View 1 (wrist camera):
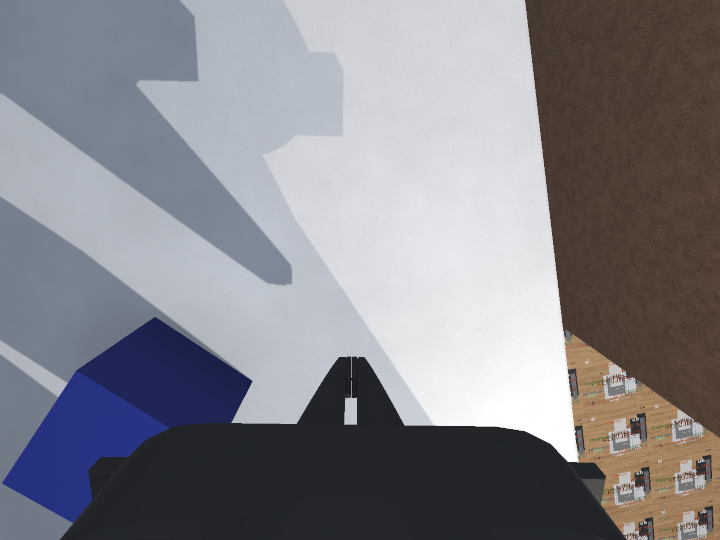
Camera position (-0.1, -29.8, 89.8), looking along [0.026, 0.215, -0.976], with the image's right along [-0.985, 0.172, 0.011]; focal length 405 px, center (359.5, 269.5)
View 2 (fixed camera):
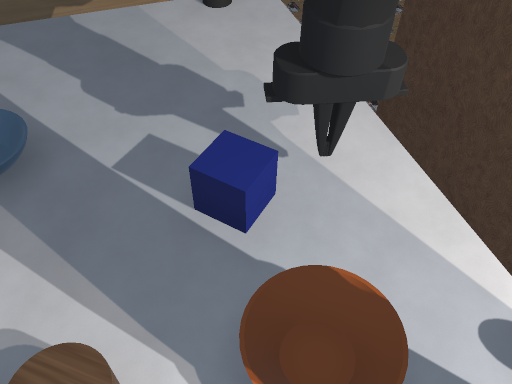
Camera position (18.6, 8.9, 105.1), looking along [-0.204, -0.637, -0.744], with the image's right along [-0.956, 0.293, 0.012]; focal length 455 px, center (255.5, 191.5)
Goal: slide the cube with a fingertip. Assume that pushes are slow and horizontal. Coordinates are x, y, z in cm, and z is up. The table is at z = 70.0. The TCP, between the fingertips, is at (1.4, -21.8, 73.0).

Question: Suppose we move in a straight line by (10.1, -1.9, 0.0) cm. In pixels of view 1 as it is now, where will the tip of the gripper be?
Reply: (121, 364)

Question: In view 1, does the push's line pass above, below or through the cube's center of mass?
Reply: Above it

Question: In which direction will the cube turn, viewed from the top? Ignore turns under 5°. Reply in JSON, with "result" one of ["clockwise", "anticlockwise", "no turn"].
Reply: {"result": "anticlockwise"}

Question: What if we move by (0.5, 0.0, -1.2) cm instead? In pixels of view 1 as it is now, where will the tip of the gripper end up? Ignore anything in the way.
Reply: (340, 356)

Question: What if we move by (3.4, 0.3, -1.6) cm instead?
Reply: (284, 367)

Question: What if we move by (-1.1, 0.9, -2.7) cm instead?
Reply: (376, 354)

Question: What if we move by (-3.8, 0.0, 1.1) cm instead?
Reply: (439, 363)

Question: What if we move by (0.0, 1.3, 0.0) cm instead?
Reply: (356, 391)

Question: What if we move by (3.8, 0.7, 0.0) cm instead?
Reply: (271, 393)

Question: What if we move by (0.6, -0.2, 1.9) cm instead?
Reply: (336, 385)

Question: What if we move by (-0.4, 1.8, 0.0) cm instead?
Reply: (366, 399)
